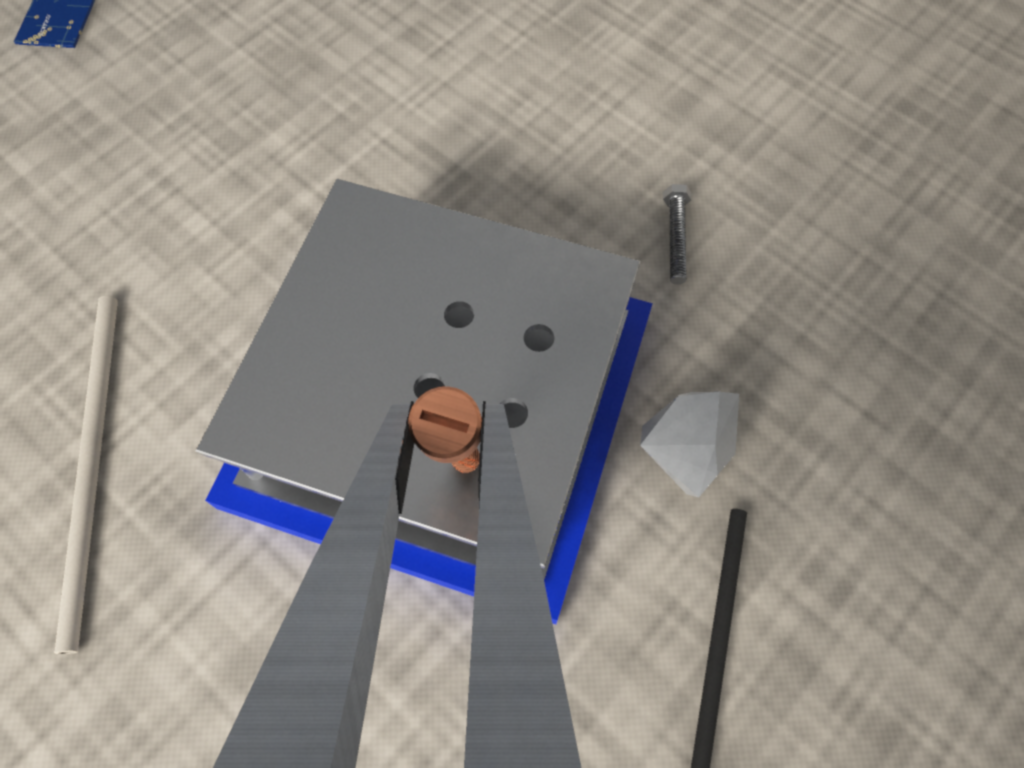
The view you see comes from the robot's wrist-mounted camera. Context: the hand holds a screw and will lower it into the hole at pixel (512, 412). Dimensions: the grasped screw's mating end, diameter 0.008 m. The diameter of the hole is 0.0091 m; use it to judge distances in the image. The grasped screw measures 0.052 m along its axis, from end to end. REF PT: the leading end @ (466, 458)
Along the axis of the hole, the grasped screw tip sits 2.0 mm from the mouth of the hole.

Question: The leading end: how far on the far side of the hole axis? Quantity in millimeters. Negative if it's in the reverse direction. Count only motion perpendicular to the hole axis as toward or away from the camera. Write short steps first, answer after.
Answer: Leading end at (466, 458), hole at (512, 412)
Gap along the axis ≈ 2.0 mm
Pushed straight in, it lands at (466, 460)
Its miss has a component of 42.6 px nearer to the camera
Scale that way ≈ 3.4 px/mm
Offset = 42.6 / 3.4 = 12.5 mm
Final answer: -12.5

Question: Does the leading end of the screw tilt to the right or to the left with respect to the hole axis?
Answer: right

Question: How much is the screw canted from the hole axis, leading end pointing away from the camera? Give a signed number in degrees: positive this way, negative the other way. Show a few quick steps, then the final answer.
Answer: If it were straight, the screw would be seen about 19° from end-on
It's seen about 10° from end-on
Its tail end leans 19 - 10 = 9° nearer to the camera, so its leading end points further from the camera
Final answer: 9

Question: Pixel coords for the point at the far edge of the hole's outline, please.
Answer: (510, 398)

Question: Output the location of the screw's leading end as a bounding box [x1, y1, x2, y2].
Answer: [452, 444, 480, 472]

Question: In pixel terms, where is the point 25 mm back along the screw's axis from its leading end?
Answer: (457, 443)

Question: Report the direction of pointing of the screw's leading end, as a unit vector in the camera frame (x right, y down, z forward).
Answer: [0.03, 0.23, 0.97]
